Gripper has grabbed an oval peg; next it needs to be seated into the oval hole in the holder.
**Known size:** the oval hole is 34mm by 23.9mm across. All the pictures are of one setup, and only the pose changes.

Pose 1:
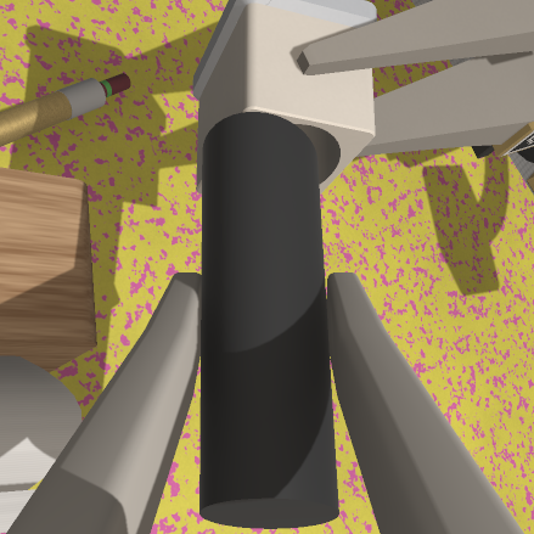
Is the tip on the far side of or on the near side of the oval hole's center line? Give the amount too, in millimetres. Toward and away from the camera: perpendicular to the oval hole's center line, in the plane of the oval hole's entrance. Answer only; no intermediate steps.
near side, 5 mm

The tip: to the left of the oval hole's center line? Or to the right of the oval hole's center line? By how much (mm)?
left, 4 mm

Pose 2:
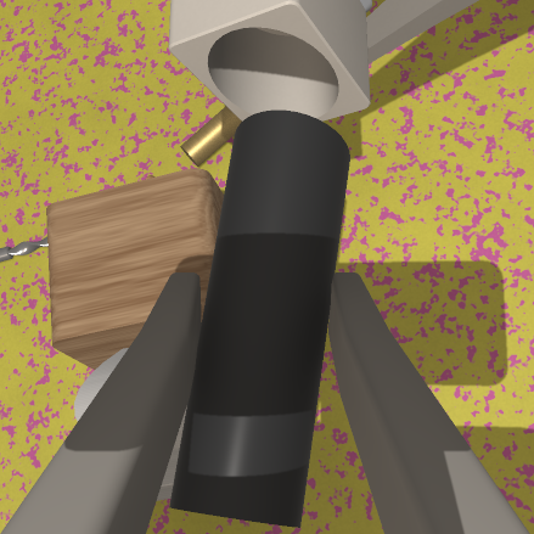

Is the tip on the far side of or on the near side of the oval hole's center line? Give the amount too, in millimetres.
far side, 4 mm

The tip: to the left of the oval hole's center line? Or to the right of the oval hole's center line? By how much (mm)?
right, 3 mm

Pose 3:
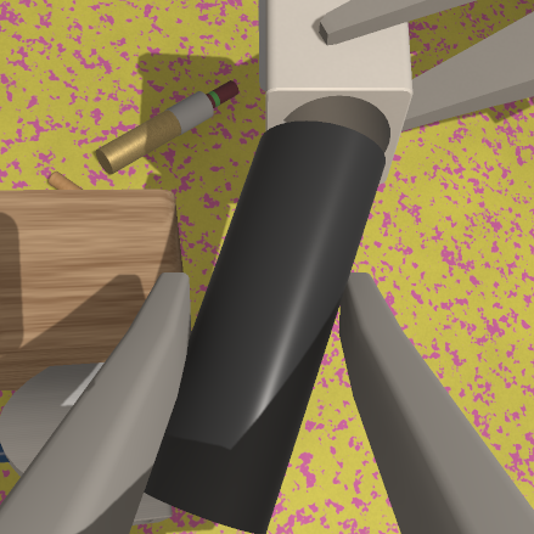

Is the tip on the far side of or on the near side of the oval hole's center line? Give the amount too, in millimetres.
near side, 6 mm

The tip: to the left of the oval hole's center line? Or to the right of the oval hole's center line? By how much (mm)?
left, 3 mm

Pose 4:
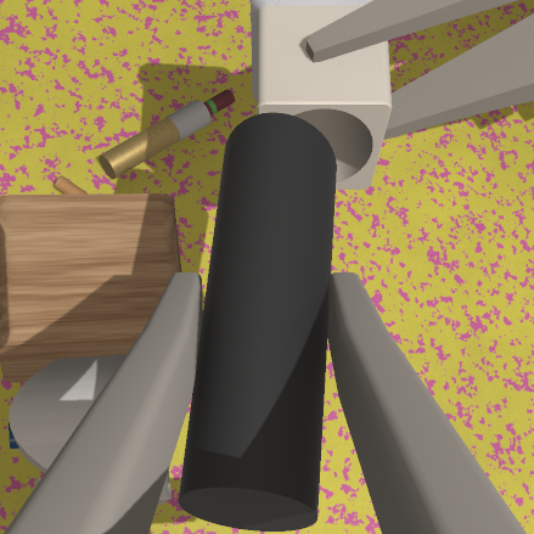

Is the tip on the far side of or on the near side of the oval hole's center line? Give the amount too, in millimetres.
near side, 10 mm

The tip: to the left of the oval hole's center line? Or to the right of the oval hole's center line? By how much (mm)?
left, 8 mm

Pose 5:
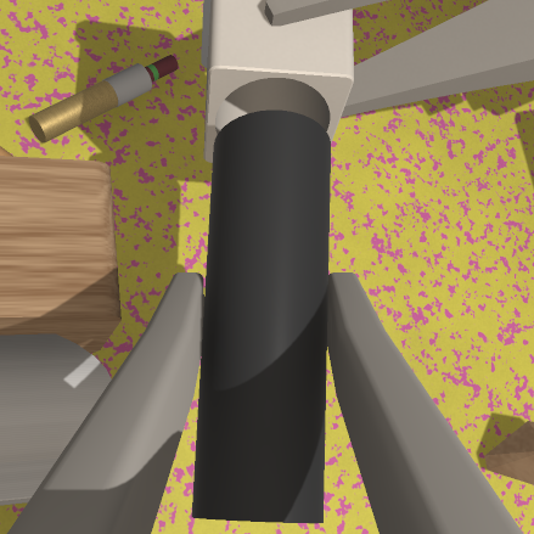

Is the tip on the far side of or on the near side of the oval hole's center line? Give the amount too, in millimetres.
near side, 4 mm

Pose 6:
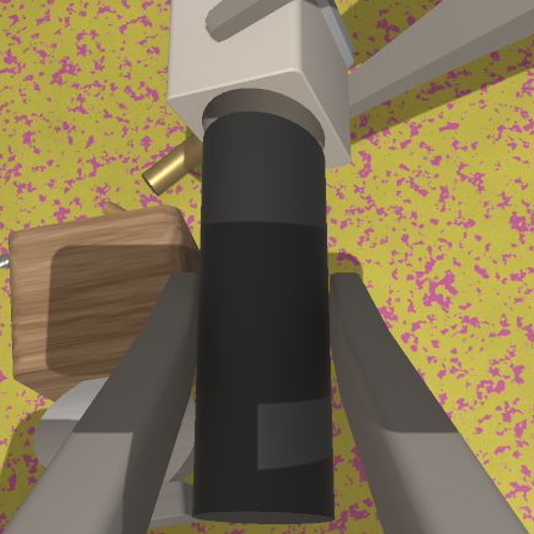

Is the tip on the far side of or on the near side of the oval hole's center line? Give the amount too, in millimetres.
0 mm

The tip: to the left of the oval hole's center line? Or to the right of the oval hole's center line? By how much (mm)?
0 mm

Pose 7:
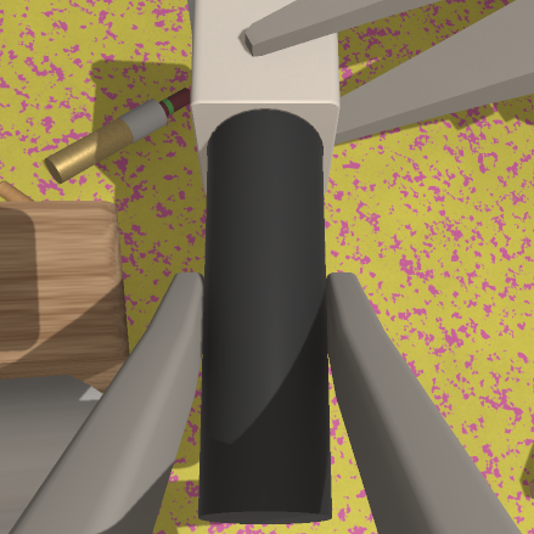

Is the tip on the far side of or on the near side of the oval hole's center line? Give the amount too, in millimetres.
0 mm

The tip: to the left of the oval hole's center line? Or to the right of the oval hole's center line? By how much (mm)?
0 mm

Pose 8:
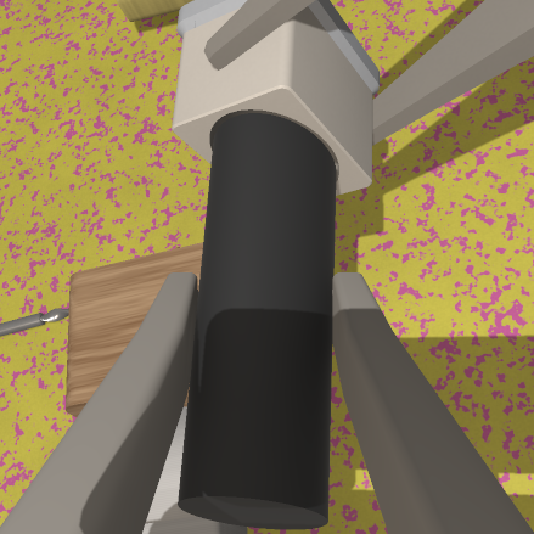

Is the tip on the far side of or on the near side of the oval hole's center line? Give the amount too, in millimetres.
0 mm

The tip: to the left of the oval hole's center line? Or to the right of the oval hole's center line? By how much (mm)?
0 mm
